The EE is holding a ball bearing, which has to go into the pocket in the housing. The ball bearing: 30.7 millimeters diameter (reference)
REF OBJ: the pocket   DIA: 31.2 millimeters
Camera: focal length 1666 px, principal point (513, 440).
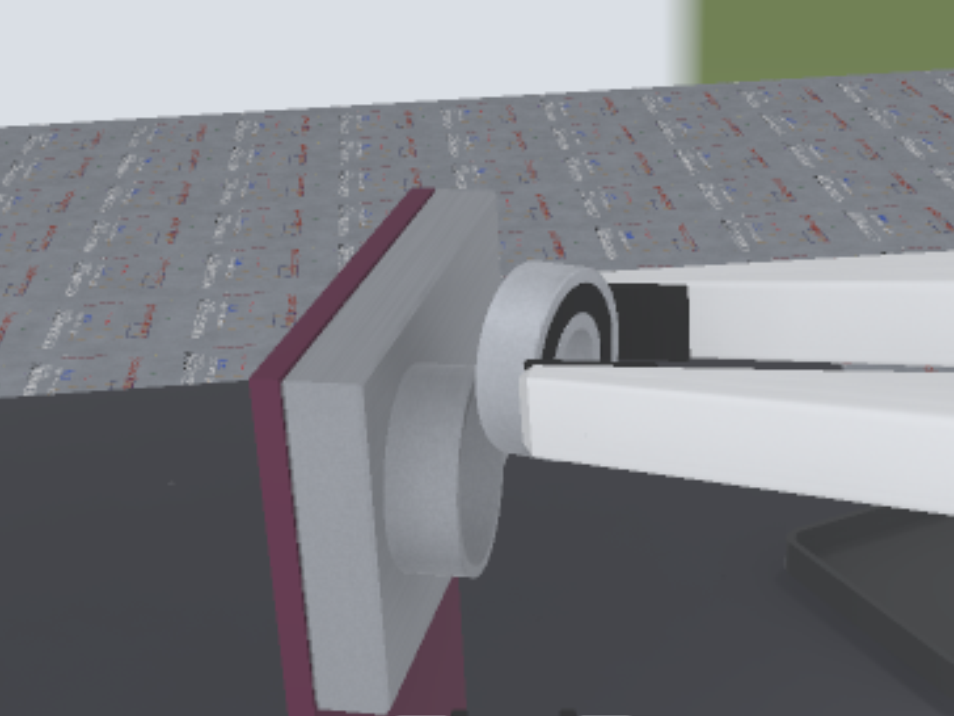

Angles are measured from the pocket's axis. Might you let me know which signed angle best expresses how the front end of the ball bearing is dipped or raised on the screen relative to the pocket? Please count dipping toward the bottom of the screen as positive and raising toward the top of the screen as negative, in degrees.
-6°
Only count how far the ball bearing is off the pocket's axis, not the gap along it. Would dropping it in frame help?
Yes
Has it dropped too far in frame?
No
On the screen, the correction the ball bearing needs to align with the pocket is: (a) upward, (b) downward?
(b) downward
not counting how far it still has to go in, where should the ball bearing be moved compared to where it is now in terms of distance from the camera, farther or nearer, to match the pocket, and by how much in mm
farther, 8 mm
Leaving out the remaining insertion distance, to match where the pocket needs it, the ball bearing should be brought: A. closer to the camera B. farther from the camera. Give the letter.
B
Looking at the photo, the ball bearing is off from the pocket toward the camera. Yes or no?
Yes
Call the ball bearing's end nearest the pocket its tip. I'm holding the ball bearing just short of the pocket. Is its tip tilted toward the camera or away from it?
Away from the camera.
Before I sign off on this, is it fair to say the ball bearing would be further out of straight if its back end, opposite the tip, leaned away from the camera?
No
